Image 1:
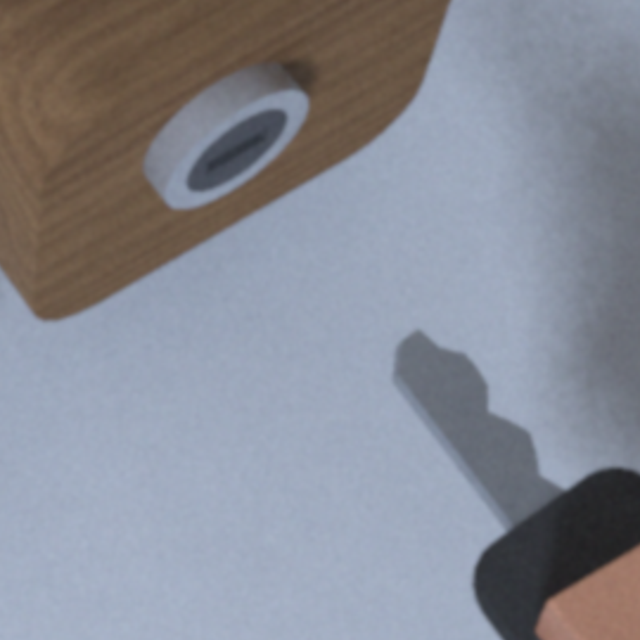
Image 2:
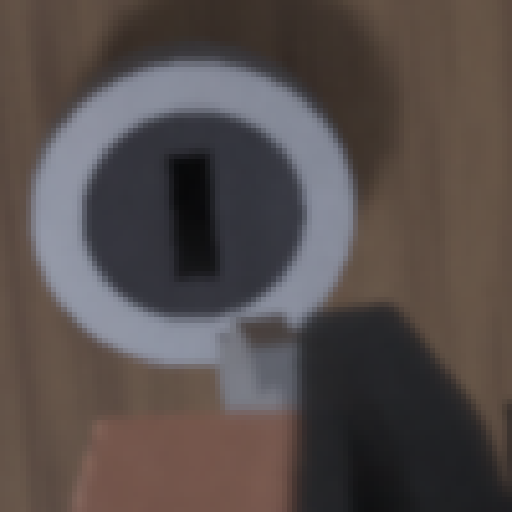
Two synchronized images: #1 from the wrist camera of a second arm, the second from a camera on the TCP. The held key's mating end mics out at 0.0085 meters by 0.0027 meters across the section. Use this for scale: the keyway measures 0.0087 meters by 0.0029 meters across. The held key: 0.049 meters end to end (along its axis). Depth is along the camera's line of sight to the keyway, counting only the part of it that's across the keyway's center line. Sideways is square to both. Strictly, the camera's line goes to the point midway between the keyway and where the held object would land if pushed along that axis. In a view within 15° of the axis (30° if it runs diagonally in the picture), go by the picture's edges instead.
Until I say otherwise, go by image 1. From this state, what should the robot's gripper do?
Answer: Tilt the held key's back end 9° nearer to the camera, pivoting on its tip. Shift the held key 2.0 mm to the left and 2.8 mm nearer to the camera. Then slide it straight in.
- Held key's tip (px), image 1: [407, 337]
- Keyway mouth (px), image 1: [236, 150]
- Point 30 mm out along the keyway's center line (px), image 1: [390, 344]
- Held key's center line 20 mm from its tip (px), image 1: [516, 478]
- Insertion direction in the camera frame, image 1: [-0.53, -0.77, 0.37]
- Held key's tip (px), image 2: [242, 351]
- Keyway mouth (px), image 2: [193, 215]
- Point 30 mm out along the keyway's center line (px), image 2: [212, 405]
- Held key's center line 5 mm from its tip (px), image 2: [261, 382]
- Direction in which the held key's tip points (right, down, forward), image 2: [-0.25, -0.20, 0.95]
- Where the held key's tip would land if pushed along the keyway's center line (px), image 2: [219, 170]
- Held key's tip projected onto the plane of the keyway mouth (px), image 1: [255, 146]
